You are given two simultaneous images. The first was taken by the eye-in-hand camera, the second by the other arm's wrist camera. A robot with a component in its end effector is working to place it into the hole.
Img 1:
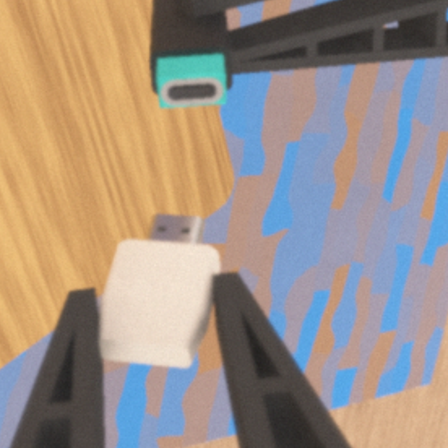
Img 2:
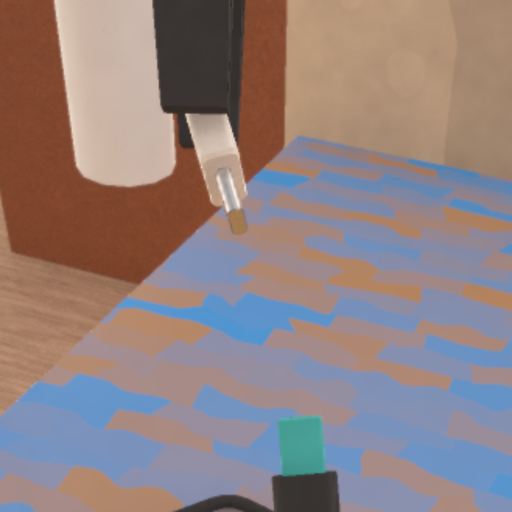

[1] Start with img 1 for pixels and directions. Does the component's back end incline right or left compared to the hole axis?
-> Left
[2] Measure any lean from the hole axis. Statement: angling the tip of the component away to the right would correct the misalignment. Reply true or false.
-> false
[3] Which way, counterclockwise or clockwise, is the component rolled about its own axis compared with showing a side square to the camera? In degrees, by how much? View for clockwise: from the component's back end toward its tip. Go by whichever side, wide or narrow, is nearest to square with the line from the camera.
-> 15 deg counterclockwise
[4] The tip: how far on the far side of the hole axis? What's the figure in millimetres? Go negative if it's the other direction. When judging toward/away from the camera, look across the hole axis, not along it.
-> +7
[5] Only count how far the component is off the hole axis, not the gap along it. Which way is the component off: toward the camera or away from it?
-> Away from the camera, 7 mm.
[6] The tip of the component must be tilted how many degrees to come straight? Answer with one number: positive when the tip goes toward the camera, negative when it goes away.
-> -13°
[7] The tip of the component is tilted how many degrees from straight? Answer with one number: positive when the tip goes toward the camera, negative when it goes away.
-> +13°
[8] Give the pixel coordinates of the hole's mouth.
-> (191, 91)
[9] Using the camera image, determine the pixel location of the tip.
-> (178, 219)
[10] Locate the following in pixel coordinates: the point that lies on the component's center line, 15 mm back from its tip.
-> (158, 296)
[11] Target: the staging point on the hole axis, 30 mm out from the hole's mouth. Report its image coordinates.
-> (195, 183)
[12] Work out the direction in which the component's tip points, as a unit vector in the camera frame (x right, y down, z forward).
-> [0.18, -0.69, 0.71]
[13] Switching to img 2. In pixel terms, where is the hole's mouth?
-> (299, 418)
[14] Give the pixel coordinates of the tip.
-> (238, 223)
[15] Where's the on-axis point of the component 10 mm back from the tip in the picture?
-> (219, 163)
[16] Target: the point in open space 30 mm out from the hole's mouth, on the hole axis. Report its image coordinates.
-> (282, 211)
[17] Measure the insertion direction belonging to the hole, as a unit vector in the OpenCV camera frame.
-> [0.08, 1.00, 0.01]
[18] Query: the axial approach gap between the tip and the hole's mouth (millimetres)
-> 29
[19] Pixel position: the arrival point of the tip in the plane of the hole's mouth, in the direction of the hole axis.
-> (255, 423)
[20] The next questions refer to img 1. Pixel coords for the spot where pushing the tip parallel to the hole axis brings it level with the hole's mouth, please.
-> (177, 125)
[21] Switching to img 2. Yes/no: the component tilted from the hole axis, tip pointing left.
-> No
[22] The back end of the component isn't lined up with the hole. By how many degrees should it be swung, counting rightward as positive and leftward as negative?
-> +12°
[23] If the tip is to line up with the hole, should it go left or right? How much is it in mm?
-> 6 mm right
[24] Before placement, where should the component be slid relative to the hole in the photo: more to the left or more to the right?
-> It should be slid more to the right.
